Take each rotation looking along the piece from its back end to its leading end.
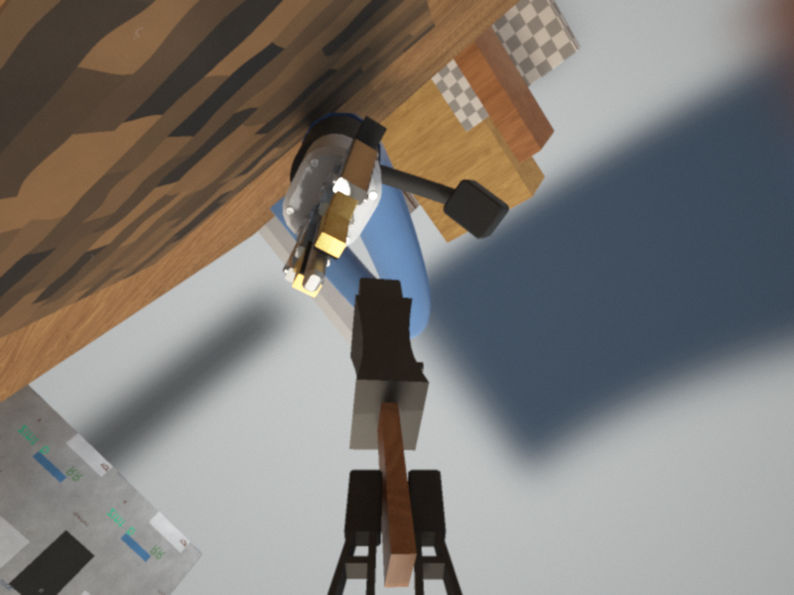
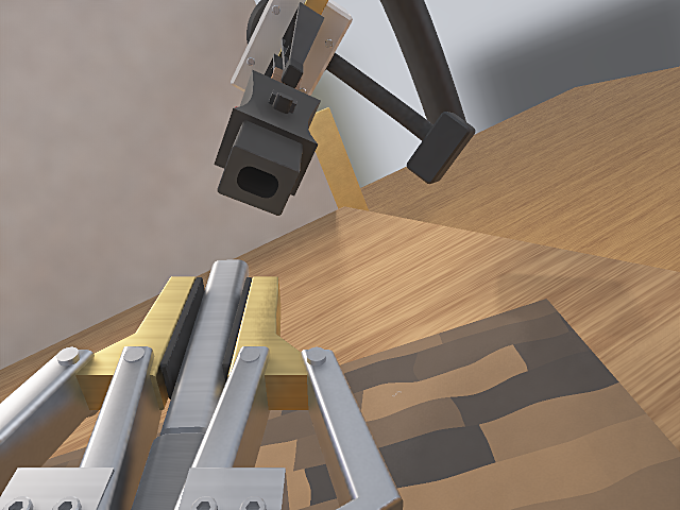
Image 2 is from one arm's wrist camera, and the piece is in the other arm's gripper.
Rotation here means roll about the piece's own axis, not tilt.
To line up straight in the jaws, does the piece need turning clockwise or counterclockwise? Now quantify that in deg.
counterclockwise, 6°
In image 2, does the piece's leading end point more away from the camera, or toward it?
toward
